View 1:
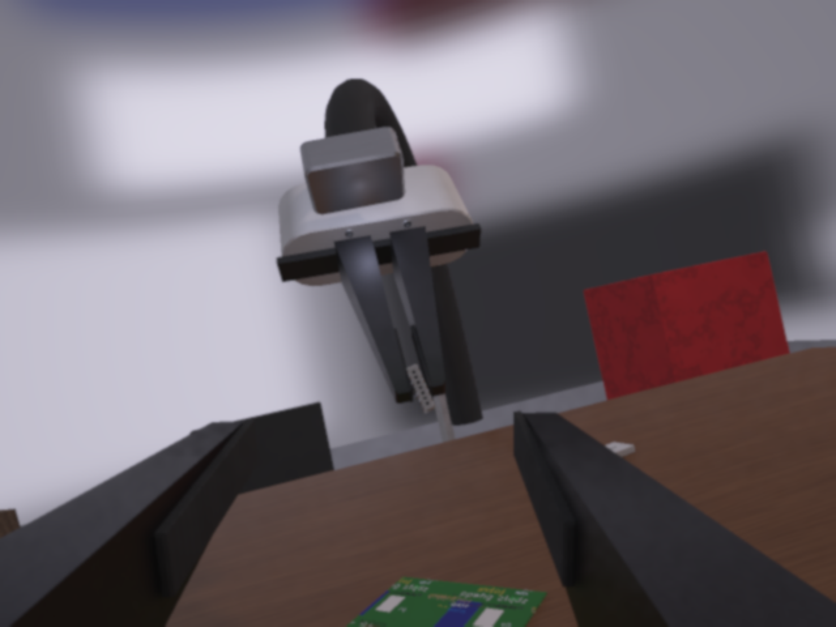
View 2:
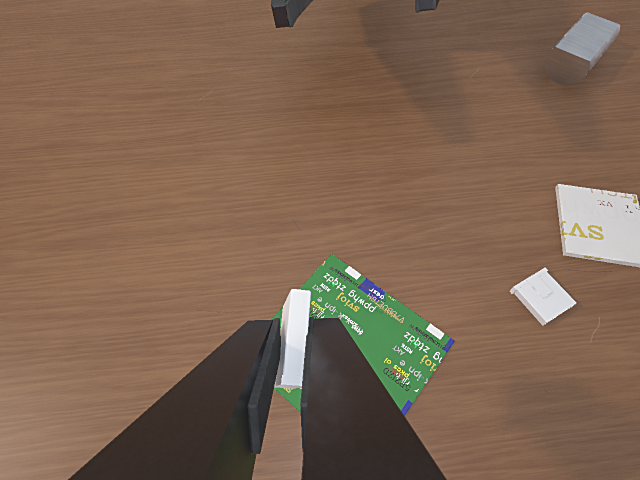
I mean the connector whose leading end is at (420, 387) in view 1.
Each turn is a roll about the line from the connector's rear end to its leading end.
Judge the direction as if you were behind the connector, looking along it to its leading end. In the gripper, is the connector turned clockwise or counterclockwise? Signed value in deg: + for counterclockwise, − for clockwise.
-11.8
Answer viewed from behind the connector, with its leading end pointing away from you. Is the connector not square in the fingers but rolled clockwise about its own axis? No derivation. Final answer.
Yes
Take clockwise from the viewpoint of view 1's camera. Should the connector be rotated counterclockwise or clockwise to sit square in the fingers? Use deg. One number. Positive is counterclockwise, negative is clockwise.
-11.8
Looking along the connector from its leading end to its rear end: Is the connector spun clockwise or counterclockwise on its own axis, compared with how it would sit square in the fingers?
Counterclockwise
